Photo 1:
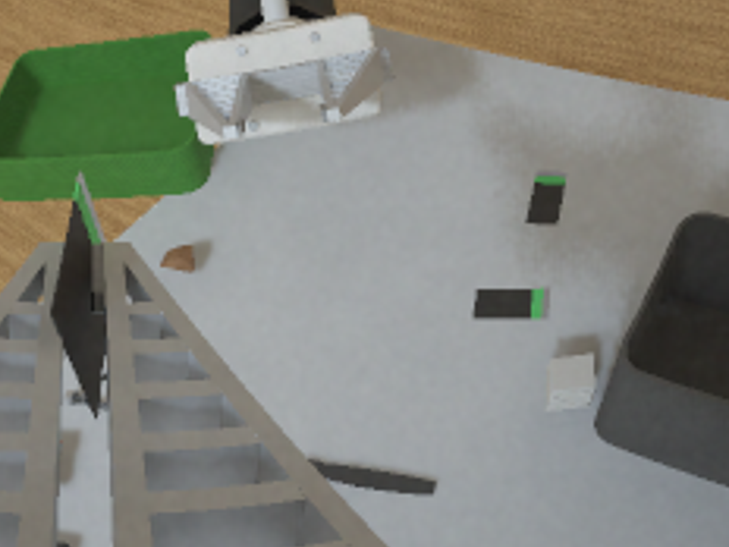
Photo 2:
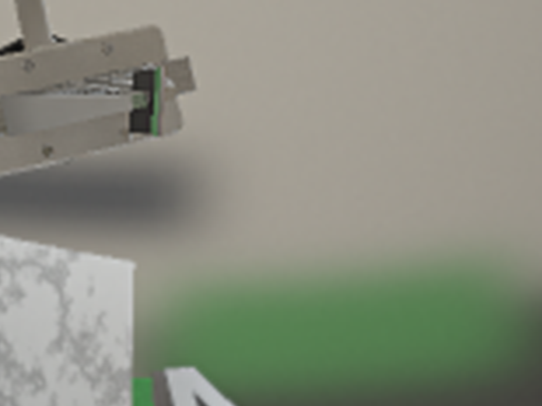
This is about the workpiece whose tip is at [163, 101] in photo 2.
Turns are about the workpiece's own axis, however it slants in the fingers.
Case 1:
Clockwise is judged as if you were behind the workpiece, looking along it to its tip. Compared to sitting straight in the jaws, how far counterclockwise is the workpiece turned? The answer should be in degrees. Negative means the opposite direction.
+17
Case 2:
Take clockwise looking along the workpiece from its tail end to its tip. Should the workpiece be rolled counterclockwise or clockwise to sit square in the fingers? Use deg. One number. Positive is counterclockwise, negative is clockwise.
-17
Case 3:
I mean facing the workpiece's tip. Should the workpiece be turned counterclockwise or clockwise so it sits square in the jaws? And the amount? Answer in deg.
17 degrees counterclockwise
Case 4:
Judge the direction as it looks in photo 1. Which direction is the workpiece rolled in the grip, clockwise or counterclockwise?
Counterclockwise
